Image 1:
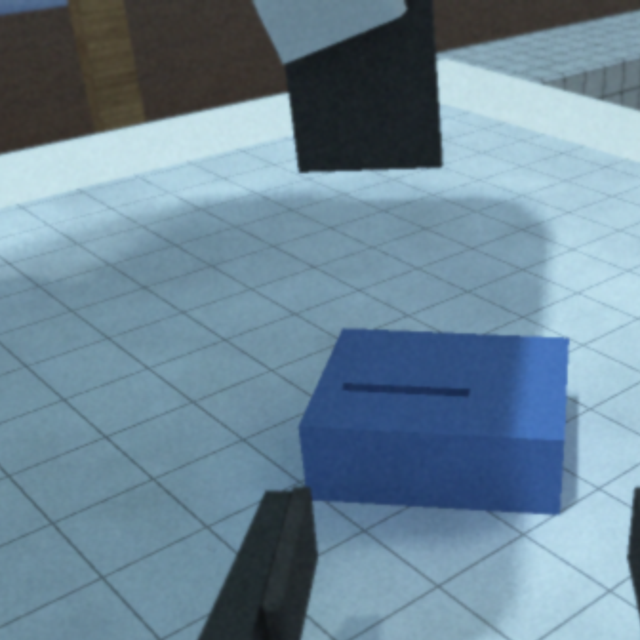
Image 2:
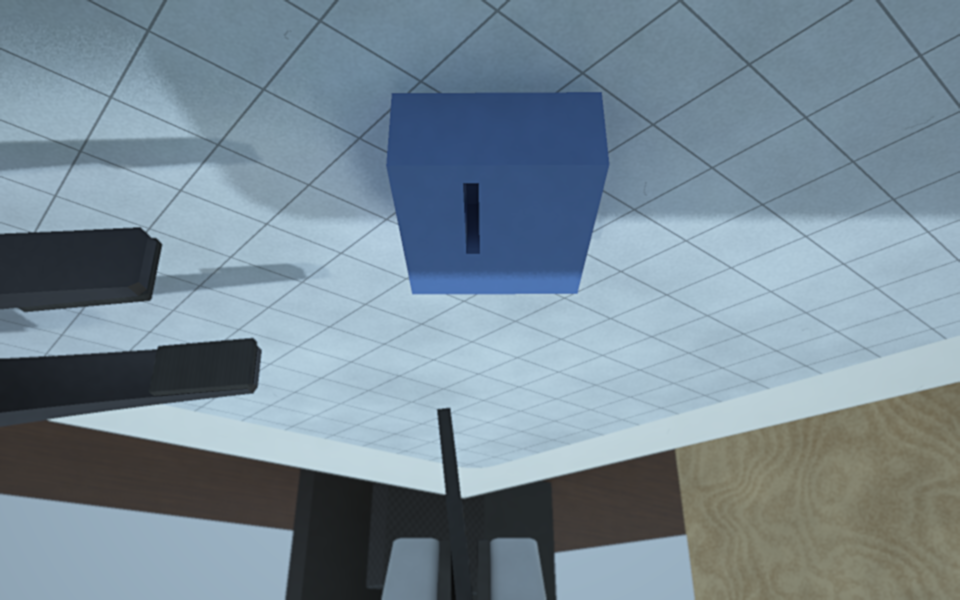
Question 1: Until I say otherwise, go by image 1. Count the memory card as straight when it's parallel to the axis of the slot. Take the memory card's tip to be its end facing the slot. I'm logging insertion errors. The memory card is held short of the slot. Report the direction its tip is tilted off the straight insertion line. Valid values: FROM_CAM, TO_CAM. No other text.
TO_CAM
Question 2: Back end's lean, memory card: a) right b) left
b
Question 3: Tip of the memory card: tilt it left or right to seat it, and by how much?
Left by 2°
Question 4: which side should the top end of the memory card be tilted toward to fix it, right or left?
right
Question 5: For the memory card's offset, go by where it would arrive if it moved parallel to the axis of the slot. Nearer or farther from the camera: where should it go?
farther
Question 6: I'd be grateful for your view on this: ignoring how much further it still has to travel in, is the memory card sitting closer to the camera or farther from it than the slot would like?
closer
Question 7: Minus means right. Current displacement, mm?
4.0 mm
